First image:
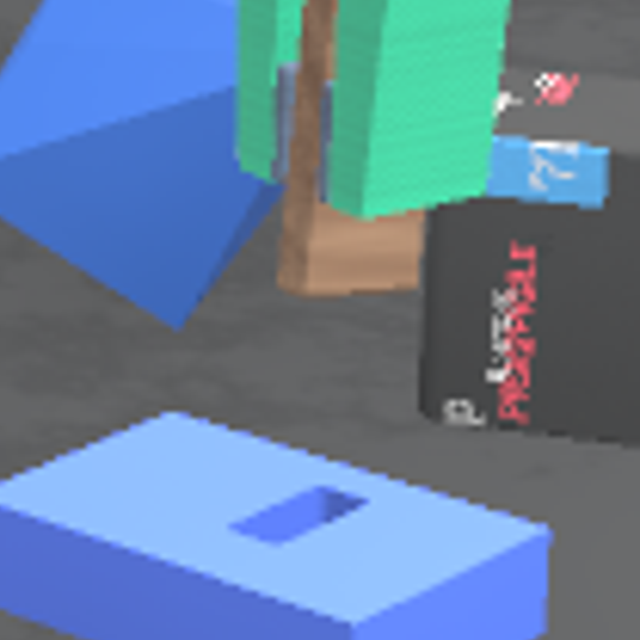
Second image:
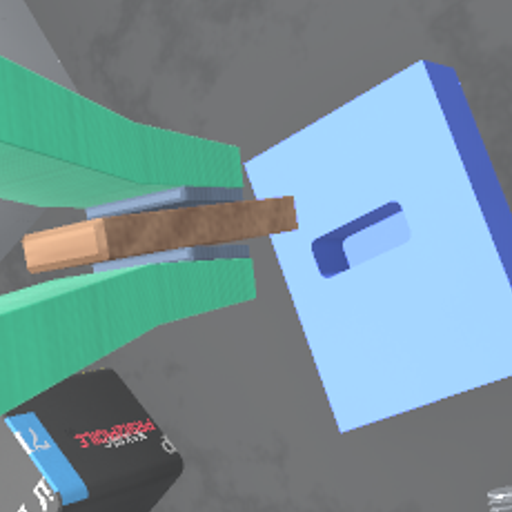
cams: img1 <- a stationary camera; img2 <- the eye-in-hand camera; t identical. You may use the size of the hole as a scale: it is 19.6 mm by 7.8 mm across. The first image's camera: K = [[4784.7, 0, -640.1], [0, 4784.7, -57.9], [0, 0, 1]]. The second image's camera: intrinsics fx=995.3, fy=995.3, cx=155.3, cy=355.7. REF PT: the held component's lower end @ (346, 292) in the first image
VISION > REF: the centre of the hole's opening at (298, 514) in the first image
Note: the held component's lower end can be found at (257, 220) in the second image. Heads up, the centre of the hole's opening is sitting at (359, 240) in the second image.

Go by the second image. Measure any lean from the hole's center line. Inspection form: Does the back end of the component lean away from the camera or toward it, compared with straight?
The back end leans 6° away from the camera.

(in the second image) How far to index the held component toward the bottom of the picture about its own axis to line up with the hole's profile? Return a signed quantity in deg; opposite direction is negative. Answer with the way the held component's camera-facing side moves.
-15

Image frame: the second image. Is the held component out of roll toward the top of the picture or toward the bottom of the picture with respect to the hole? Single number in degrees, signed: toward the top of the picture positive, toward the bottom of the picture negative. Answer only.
-15

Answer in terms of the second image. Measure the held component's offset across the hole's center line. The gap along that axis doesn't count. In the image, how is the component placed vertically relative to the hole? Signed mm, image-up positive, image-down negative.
+3.9 mm

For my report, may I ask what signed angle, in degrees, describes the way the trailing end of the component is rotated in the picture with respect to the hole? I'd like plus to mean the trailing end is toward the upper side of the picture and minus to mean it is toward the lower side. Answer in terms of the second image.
-5°

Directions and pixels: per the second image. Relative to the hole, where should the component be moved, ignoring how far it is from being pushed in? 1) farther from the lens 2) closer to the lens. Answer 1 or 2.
2
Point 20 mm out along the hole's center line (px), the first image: (306, 356)
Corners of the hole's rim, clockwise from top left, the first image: (222, 528), (319, 484), (374, 501), (277, 546)
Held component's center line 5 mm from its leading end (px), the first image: (350, 250)
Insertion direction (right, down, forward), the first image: [0.01, 0.96, 0.26]
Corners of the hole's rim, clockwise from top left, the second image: (308, 242), (398, 197), (413, 239), (322, 281)
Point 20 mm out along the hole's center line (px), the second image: (301, 243)
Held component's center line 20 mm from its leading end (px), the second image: (169, 232)
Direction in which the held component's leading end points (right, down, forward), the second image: [0.71, -0.18, 0.68]
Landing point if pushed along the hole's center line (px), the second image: (346, 219)
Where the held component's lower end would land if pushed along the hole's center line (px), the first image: (335, 523)

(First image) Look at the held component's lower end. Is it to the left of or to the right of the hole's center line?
Right

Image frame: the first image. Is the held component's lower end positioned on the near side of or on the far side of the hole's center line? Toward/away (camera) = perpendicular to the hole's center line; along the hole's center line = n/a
Near side

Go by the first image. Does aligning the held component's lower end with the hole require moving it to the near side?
No

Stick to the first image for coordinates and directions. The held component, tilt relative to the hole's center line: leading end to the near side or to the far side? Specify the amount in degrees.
7° to the near side

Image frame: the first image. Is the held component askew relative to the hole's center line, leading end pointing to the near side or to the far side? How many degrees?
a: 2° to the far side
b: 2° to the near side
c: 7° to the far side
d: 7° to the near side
d
